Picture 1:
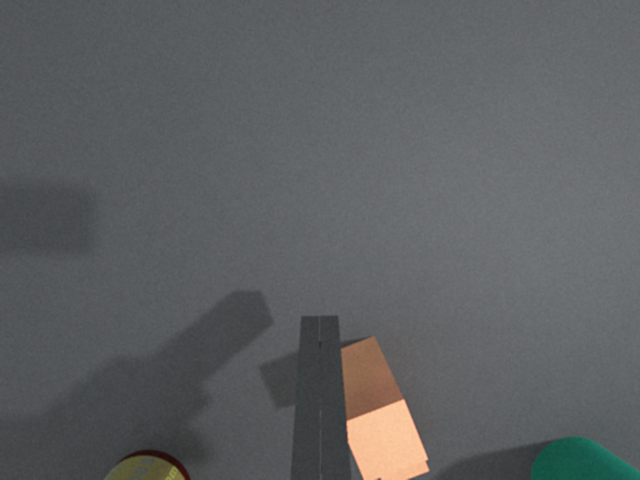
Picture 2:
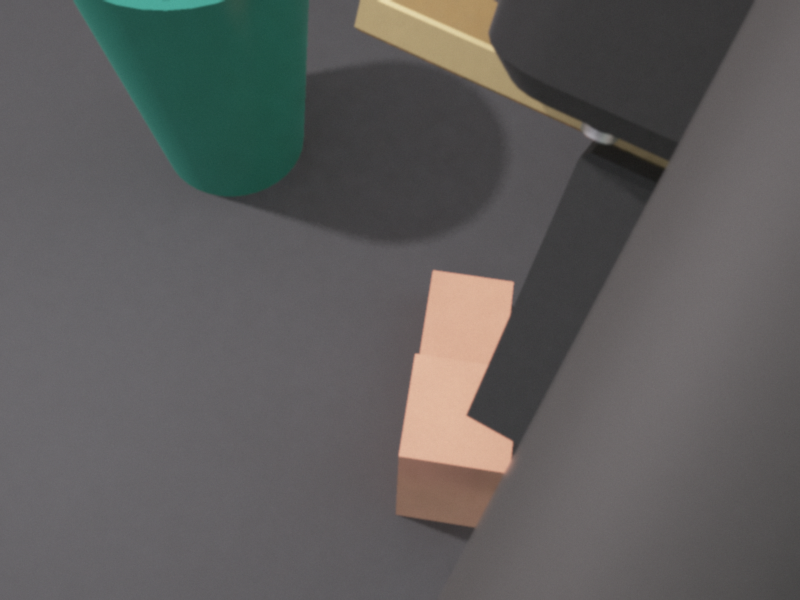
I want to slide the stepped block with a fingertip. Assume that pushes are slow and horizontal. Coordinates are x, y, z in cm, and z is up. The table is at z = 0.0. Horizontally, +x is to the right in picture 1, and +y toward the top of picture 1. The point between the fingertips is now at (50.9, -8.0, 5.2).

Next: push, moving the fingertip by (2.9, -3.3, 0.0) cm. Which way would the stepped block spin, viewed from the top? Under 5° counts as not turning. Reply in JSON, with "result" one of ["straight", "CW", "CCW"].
{"result": "CW"}
